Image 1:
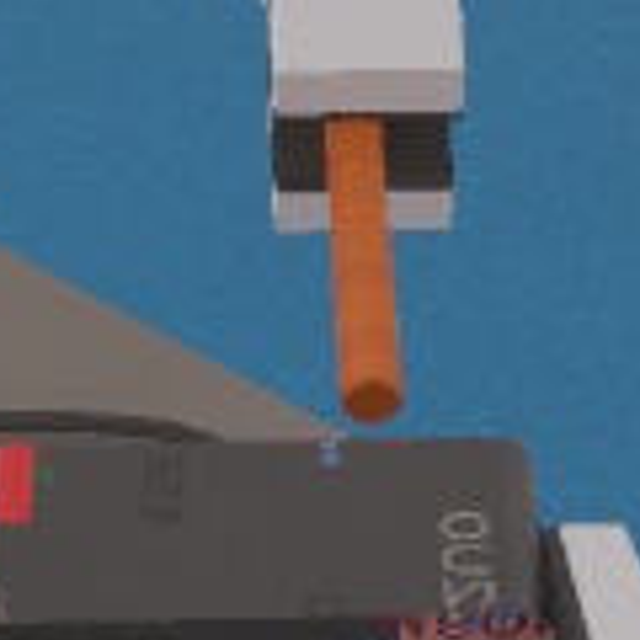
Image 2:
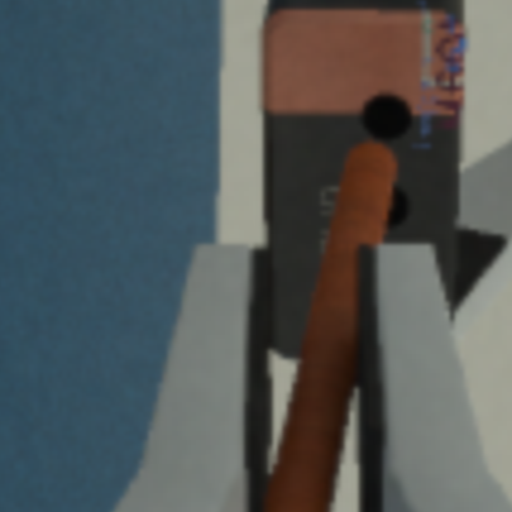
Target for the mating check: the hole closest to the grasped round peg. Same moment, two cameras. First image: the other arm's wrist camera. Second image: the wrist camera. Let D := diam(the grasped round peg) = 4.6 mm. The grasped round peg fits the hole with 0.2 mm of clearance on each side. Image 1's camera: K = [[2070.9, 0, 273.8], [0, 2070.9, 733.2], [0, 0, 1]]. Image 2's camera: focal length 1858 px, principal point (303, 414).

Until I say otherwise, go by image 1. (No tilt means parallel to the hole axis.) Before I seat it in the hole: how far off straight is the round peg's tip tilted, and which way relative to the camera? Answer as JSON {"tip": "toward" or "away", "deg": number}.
{"tip": "toward", "deg": 4}
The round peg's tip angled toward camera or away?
toward
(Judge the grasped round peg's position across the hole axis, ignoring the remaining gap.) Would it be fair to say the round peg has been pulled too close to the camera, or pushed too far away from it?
pushed
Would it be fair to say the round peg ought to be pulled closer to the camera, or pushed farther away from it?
pulled
